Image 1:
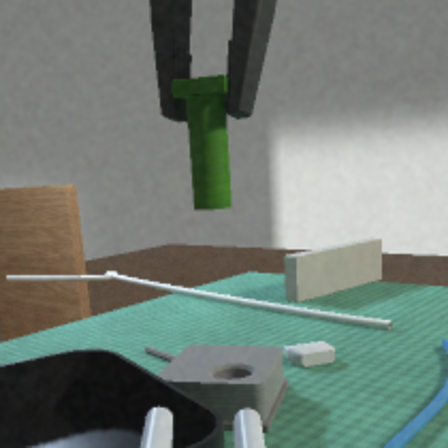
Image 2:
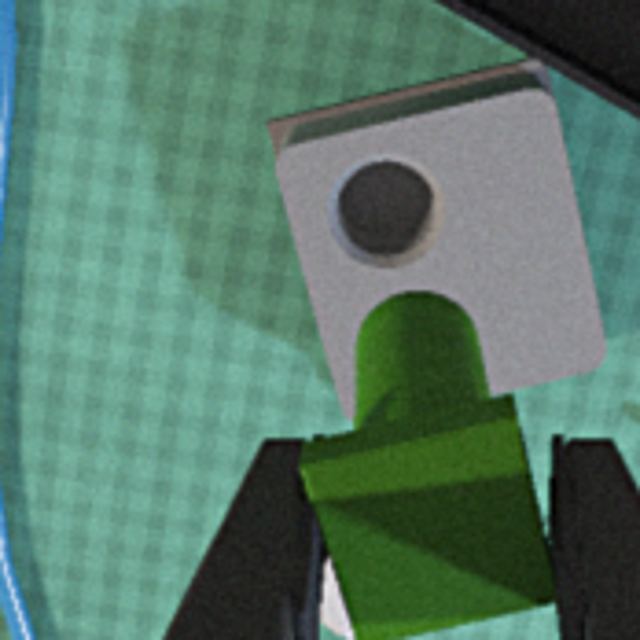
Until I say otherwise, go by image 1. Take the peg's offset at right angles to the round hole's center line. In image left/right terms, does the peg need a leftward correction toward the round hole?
No
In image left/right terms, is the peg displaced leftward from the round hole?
Yes
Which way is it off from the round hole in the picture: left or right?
Left
